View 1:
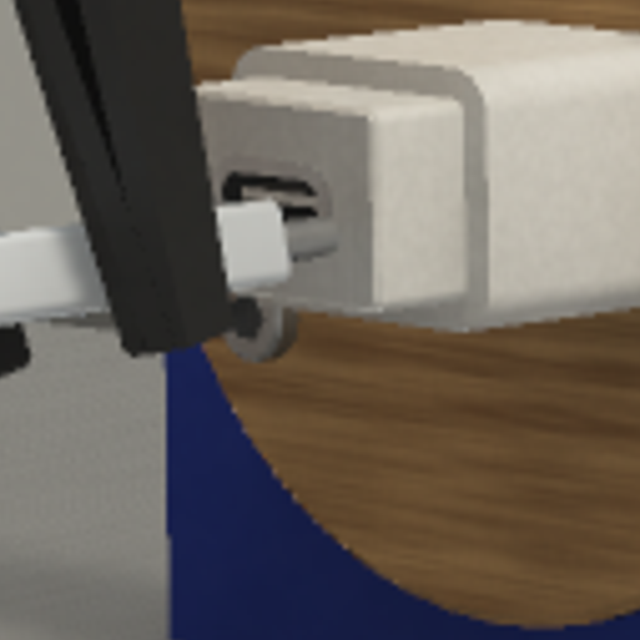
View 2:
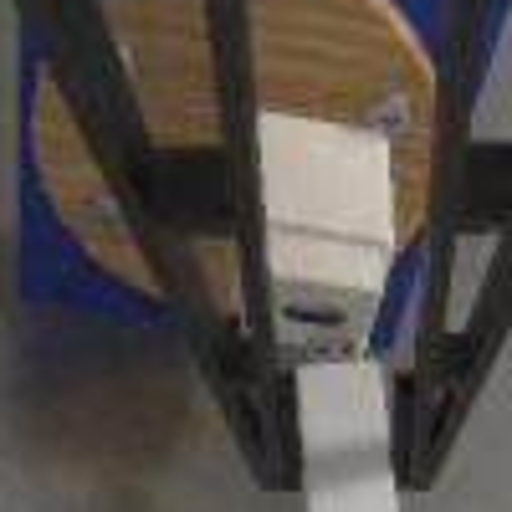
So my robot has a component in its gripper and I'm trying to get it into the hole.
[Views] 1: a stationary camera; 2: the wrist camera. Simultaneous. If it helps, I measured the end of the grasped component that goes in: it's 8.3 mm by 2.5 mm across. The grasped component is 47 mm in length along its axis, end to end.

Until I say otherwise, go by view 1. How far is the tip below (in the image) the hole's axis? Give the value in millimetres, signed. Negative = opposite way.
3

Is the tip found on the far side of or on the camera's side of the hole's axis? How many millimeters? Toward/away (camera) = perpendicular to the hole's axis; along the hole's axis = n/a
3 mm to the camera's side

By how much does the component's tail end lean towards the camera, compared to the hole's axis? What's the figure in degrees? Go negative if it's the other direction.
3.2

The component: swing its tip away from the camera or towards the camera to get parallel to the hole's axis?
Towards

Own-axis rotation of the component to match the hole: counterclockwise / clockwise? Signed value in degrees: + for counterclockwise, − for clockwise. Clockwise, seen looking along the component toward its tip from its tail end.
-13.0

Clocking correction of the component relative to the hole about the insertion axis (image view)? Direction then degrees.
CW 13.0 deg
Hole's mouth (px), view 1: (270, 198)
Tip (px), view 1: (293, 241)
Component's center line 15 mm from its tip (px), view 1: (133, 262)
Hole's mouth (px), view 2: (311, 315)
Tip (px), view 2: (334, 339)
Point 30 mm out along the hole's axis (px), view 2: (313, 478)
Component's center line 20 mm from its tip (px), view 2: (344, 445)
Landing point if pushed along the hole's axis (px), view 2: (333, 329)
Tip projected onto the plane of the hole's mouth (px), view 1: (314, 238)

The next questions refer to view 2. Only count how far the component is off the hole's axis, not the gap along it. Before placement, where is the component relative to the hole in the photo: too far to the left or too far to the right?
It's too far to the right.

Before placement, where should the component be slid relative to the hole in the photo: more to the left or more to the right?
It should be slid more to the left.
